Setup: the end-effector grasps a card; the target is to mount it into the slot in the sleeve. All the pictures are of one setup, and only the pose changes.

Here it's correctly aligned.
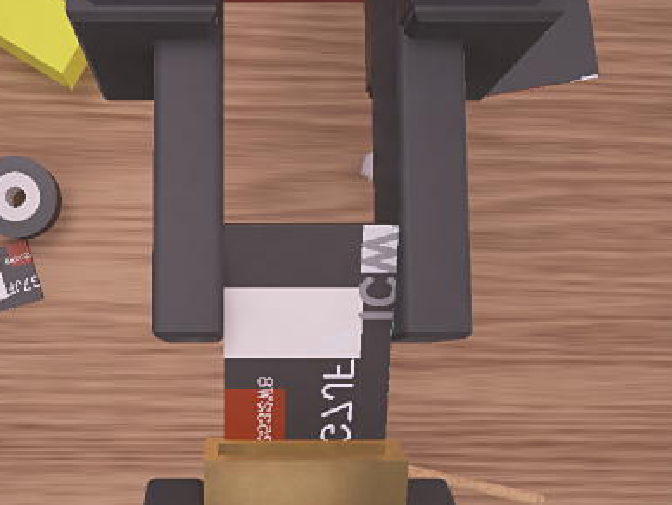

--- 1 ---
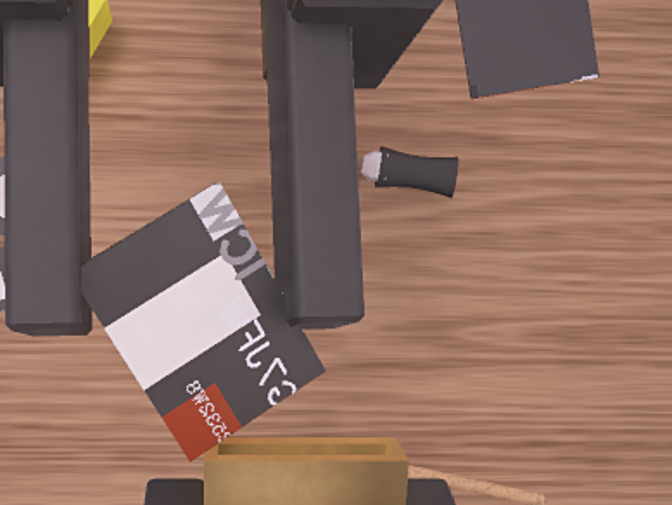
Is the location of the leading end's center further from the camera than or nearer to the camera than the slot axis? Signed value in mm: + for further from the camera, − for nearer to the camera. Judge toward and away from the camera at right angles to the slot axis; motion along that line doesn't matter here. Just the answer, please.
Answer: -1

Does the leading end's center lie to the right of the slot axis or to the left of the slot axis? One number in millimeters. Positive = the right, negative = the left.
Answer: -7

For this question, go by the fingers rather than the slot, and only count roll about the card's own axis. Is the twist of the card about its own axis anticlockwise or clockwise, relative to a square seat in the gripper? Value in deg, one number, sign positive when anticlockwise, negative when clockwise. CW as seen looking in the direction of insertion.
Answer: 10

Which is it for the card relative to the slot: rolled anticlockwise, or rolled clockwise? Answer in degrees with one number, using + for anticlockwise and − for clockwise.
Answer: 16

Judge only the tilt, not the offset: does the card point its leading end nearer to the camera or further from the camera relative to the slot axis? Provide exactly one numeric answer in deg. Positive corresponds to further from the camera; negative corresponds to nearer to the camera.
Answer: 4

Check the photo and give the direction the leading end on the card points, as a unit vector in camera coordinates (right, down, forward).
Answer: [0.49, 0.84, 0.23]

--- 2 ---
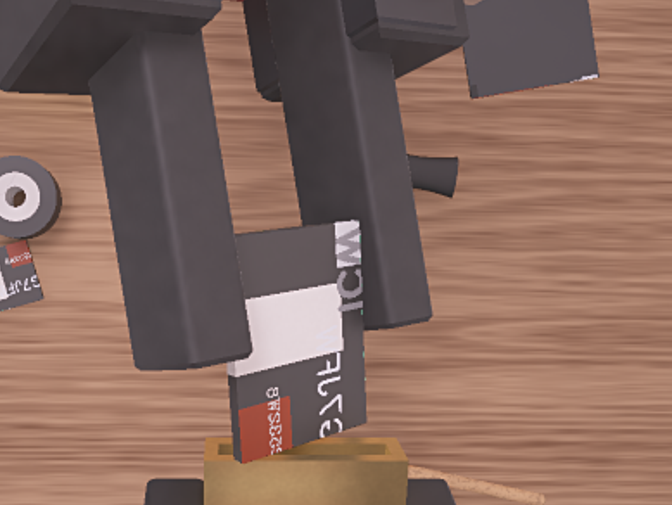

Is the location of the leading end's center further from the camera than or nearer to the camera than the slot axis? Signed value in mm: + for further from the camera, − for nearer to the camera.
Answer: 0

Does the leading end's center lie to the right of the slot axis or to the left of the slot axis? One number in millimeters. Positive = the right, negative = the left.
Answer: 0

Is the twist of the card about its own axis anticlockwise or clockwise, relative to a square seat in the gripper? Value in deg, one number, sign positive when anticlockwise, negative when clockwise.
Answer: 0

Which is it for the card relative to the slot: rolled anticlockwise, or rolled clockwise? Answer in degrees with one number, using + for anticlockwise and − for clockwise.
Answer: 33

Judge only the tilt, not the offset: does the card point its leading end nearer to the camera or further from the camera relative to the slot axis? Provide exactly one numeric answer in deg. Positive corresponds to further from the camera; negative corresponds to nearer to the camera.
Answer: -4

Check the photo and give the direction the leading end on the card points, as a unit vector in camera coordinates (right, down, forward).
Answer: [0.07, 0.98, 0.18]
